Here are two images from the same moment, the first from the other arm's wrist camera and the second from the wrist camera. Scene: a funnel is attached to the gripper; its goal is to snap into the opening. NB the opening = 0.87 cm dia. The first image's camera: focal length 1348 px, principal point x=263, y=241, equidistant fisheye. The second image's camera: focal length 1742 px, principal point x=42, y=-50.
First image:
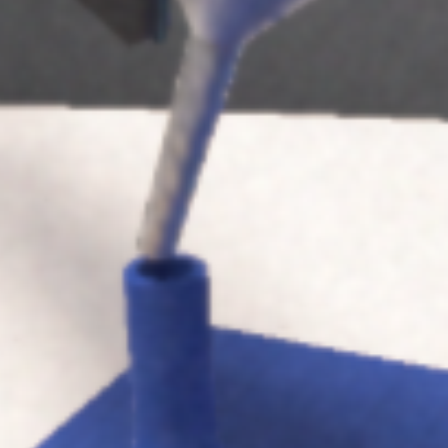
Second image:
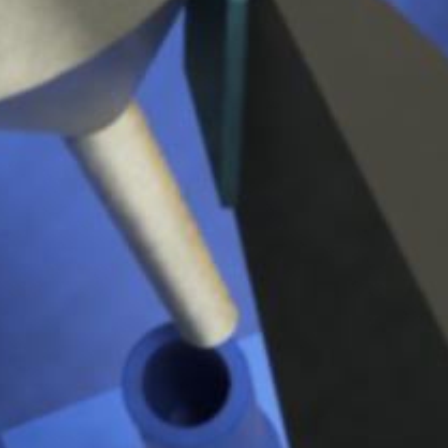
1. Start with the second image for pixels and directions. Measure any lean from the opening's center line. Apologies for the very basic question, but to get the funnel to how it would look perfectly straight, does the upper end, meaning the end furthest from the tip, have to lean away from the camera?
No
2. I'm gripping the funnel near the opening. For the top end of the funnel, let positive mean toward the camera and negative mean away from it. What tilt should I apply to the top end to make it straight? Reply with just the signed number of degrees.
19
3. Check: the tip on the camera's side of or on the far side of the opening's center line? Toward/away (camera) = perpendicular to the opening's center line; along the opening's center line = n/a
Far side
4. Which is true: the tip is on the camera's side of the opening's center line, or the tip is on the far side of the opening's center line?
Far side
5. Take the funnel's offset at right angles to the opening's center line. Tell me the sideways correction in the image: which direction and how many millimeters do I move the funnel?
Left, 3.8 mm
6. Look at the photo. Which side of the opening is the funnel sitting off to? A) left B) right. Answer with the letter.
B
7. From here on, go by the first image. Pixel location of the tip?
x=156, y=247
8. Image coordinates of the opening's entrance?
x=165, y=267
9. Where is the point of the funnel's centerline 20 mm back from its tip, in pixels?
x=191, y=125
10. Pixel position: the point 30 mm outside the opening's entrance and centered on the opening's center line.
x=154, y=66
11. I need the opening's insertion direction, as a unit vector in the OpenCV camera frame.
[0.03, 0.92, 0.39]
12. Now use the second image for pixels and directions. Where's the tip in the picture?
x=208, y=320
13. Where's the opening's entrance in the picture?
x=185, y=382
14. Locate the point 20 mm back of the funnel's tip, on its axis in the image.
x=142, y=198
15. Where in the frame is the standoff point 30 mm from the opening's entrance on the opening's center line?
x=152, y=291
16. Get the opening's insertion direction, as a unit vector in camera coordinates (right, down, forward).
[0.16, 0.46, 0.87]
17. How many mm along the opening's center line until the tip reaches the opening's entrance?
5.4 mm
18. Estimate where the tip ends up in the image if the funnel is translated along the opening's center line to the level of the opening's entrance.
x=212, y=335
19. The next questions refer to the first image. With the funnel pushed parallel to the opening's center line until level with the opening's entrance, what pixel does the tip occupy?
x=158, y=282
